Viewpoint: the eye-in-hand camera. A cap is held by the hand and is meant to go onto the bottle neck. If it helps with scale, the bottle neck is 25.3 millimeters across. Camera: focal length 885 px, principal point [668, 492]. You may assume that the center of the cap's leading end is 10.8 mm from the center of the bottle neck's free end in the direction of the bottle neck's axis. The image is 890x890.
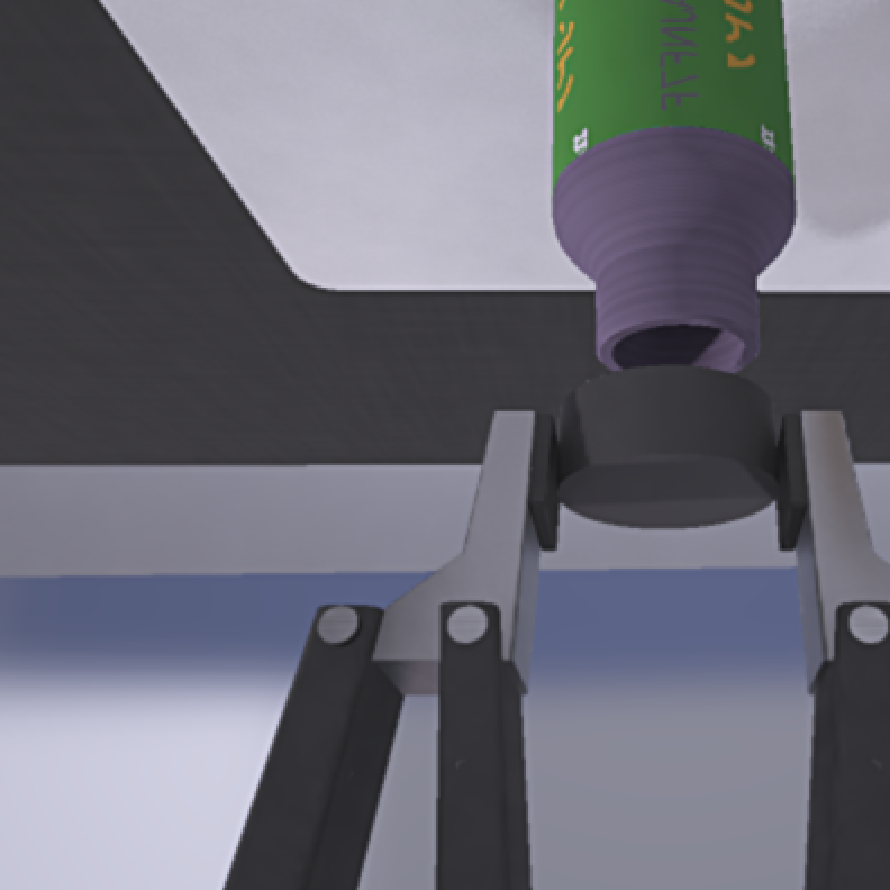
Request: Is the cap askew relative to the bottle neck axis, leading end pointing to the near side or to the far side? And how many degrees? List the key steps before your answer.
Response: If it were straight, the cap would be seen about 70° from end-on
It's seen about 65° from end-on
Its tail end leans 70 - 65 = 5° to the near side, so its leading end points to the far side
So: Far side, 5 degrees
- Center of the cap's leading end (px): [667, 414]
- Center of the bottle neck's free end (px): [678, 353]
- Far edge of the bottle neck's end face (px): [678, 383]
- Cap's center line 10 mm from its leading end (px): [668, 477]
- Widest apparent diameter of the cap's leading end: 215 px
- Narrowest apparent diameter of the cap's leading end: 92 px
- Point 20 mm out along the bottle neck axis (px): [682, 478]
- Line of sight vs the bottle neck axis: 66 degrees
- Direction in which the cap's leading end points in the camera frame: [-0.02, -0.94, 0.34]
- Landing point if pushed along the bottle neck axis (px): [665, 347]
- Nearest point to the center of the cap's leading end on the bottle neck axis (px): [680, 420]
